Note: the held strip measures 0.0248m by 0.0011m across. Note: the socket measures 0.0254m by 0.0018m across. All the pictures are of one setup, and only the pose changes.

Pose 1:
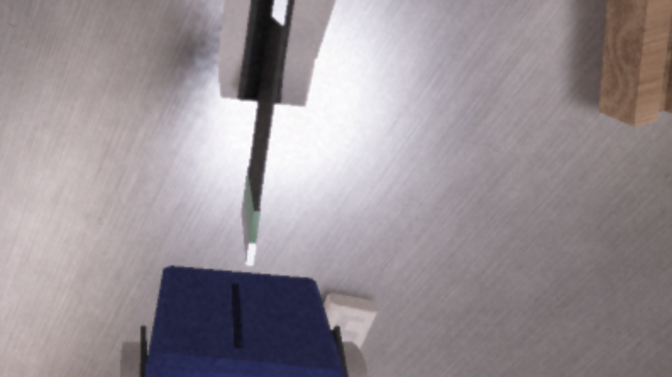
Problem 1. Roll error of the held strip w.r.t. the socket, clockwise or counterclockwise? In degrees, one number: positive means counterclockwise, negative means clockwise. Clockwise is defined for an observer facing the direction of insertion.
0
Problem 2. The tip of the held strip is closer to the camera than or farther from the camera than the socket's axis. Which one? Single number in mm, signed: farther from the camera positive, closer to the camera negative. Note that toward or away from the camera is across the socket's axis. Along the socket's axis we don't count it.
-0.1
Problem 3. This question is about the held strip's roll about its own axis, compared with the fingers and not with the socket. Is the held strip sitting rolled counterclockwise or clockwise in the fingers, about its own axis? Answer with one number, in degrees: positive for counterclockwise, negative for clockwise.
11
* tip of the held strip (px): (246, 236)
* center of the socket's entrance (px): (236, 311)
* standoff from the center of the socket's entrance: 17.3 mm

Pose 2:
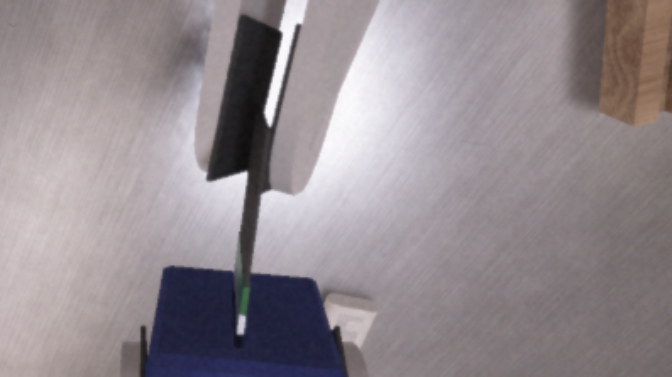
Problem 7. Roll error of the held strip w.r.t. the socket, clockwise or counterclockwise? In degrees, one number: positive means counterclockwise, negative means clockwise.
0
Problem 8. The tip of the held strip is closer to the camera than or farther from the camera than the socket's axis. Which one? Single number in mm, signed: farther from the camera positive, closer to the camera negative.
-0.2
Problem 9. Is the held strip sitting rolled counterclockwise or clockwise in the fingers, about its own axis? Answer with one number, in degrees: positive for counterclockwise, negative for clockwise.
23
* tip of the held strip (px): (238, 300)
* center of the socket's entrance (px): (236, 311)
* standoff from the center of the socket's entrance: 2.9 mm

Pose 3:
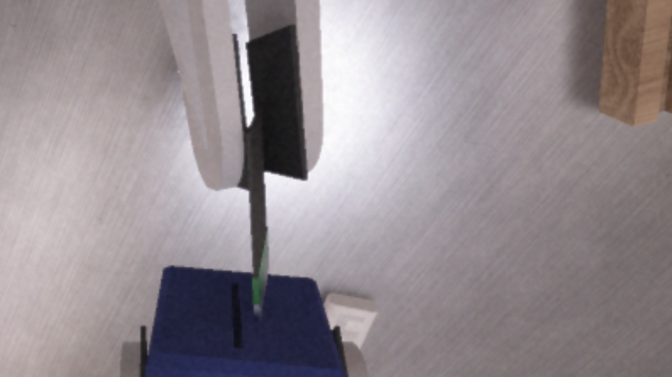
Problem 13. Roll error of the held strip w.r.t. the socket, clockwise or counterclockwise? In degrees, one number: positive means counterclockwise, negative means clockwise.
-9
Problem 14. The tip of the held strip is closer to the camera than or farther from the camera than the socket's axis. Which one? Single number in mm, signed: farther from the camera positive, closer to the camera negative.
8.2
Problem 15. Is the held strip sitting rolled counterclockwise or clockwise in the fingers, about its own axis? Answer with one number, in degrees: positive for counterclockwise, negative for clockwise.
-27
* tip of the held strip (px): (262, 291)
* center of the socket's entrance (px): (236, 311)
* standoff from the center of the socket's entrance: 1.2 mm

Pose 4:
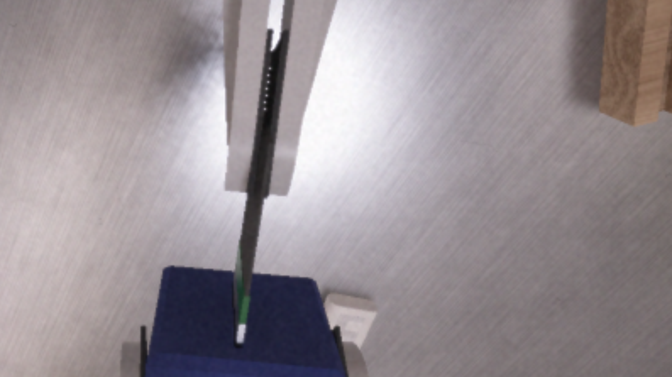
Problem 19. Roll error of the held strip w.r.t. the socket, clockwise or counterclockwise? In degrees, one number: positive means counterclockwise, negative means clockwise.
0
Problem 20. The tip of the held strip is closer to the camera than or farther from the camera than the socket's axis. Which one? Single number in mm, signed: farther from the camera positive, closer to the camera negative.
-0.2
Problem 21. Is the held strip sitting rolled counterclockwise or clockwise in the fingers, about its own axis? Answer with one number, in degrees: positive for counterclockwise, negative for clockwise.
2
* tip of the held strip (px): (237, 308)
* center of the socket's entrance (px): (236, 311)
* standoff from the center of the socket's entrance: 1.1 mm

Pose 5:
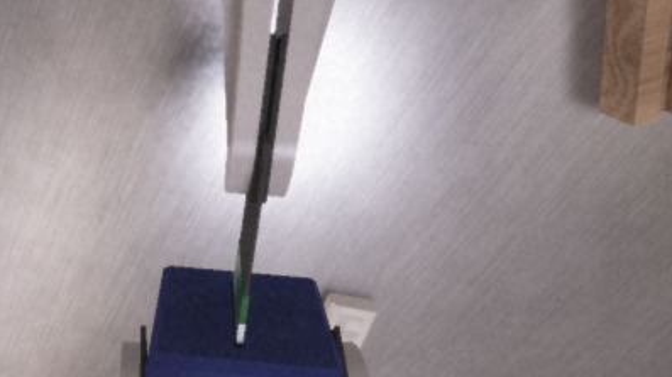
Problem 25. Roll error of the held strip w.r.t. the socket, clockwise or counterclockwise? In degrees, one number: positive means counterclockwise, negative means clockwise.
0
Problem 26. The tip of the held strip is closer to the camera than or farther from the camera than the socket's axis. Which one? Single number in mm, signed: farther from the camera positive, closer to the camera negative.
0.0
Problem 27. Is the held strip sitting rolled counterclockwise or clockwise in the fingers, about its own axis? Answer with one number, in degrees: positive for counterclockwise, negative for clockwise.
0
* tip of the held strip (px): (237, 308)
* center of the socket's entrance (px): (236, 311)
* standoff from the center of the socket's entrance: 0.9 mm

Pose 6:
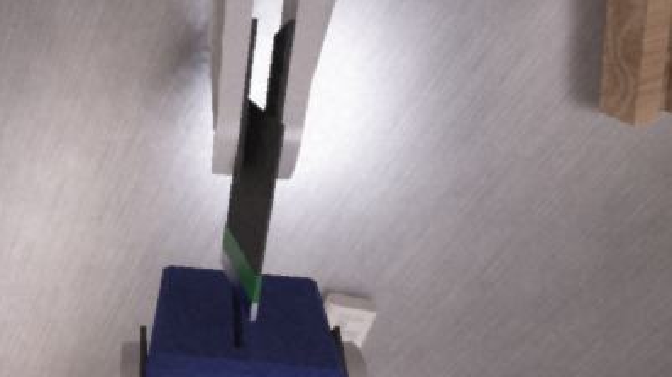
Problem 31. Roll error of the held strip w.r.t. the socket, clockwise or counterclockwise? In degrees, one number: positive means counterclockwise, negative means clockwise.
13
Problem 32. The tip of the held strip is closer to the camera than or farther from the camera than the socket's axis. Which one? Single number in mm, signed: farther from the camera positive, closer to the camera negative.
5.0
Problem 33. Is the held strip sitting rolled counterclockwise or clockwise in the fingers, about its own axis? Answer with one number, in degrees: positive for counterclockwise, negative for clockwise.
13
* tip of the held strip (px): (236, 289)
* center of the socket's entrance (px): (236, 311)
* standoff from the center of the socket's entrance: 2.6 mm

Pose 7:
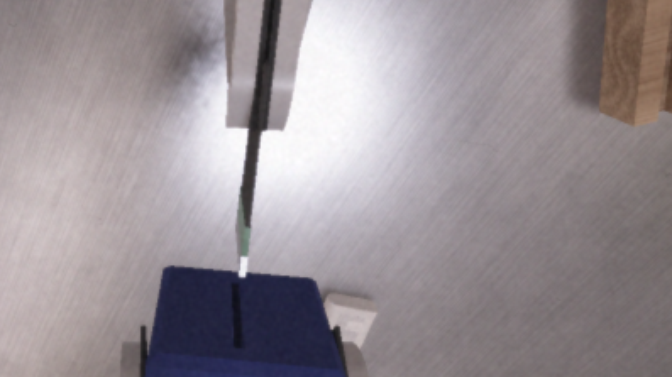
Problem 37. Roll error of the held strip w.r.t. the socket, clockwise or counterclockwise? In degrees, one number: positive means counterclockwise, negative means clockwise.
0
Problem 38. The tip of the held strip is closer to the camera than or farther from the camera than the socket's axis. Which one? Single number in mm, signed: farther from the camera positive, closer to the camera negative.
7.2
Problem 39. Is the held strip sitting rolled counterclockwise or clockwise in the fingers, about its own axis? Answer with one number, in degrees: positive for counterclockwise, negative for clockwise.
0
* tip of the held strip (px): (239, 249)
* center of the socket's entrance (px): (236, 311)
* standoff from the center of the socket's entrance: 10.8 mm

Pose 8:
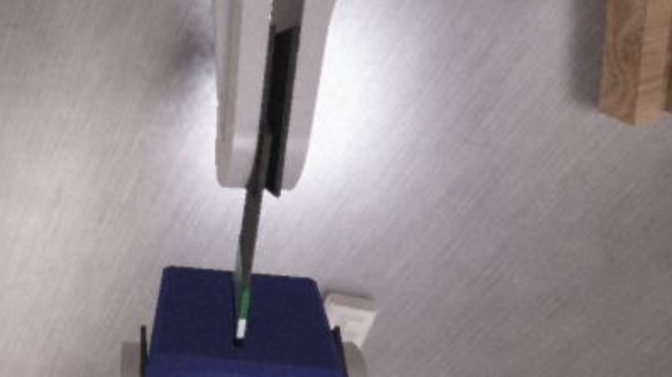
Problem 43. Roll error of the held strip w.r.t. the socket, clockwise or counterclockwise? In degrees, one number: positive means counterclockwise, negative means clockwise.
0
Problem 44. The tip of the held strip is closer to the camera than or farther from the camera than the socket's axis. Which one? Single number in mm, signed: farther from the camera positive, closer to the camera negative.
-0.1
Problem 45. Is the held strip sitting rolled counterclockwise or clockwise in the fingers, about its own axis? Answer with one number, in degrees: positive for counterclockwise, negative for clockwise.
-7
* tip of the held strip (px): (237, 303)
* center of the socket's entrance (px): (236, 311)
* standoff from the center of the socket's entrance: 2.1 mm
